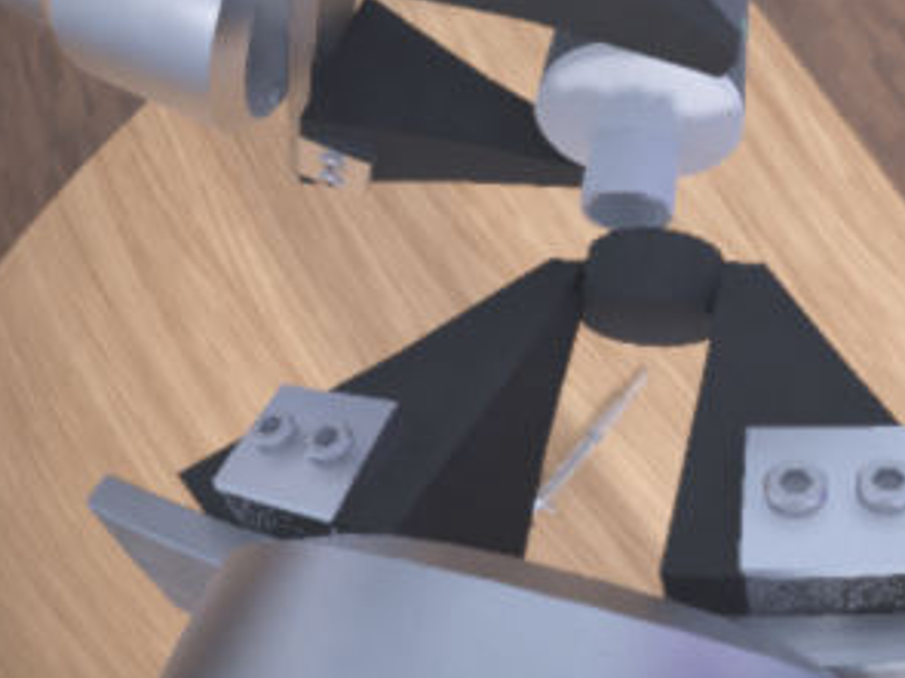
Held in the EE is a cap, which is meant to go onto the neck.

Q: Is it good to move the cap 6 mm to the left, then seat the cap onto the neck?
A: Yes. It's already straight, so go ahead.
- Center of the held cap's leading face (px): (655, 258)
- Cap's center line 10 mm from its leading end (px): (652, 311)
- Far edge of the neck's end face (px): (624, 234)
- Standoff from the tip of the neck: 8 mm
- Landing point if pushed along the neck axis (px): (659, 219)
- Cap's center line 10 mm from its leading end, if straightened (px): (651, 311)
